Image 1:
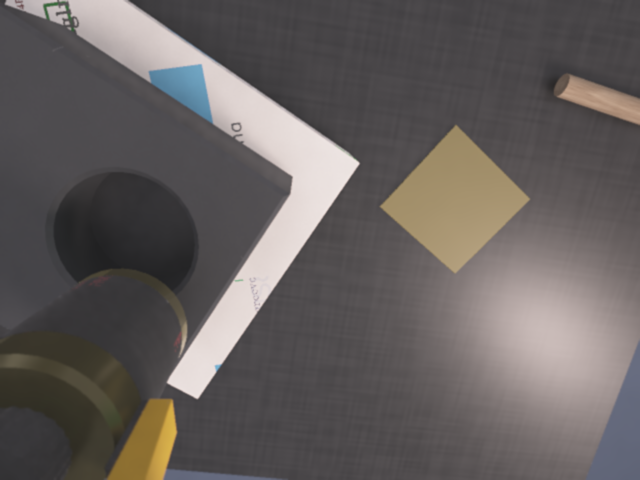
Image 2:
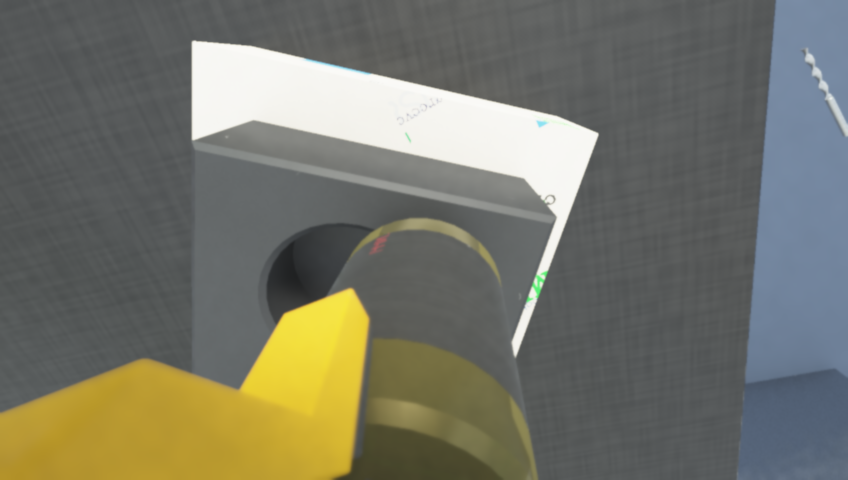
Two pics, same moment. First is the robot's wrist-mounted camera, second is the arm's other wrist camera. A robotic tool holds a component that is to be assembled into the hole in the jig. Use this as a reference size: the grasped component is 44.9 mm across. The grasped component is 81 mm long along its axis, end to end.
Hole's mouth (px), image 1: [122, 242]
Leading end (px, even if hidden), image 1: [126, 325]
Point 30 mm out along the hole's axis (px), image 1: [86, 269]
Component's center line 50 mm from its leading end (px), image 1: [61, 402]
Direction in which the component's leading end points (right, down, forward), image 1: [-0.08, -0.22, 0.97]
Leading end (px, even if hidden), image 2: [421, 289]
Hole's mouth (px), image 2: [345, 304]
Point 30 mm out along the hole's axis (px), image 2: [325, 365]
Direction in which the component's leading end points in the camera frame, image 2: [0.08, -0.38, 0.92]
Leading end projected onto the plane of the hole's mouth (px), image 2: [422, 269]
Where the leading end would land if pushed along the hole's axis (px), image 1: [138, 310]
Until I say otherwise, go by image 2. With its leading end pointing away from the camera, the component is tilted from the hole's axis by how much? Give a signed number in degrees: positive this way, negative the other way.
0.0
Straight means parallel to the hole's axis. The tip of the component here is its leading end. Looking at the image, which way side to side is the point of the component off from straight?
Right
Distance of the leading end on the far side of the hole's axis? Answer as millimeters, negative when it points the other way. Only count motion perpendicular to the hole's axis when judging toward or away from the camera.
-18
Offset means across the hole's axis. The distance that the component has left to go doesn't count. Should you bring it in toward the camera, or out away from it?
Out away from it
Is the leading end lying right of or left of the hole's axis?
Right
